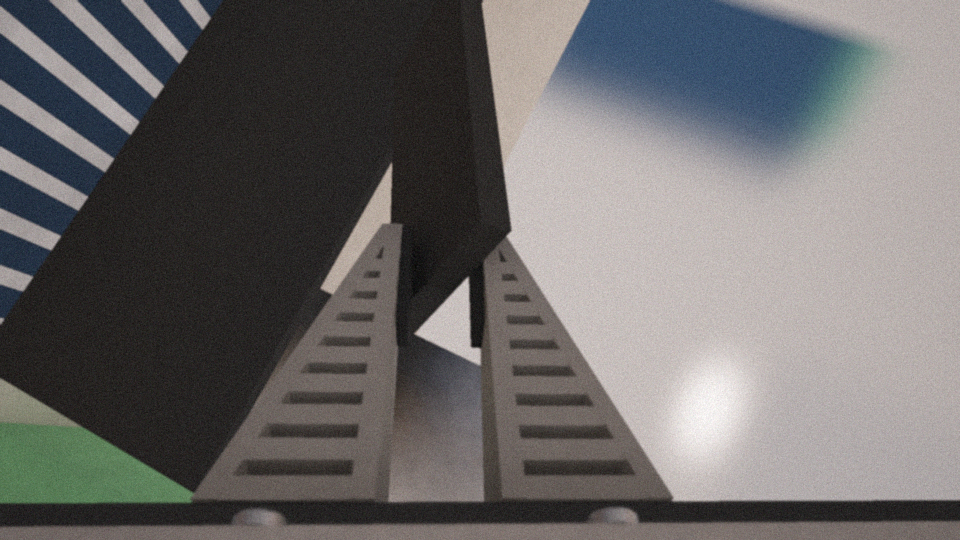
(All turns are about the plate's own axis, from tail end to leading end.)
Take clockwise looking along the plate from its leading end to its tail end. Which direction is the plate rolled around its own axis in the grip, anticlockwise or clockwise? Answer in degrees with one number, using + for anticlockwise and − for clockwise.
27.6

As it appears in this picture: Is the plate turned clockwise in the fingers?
Yes
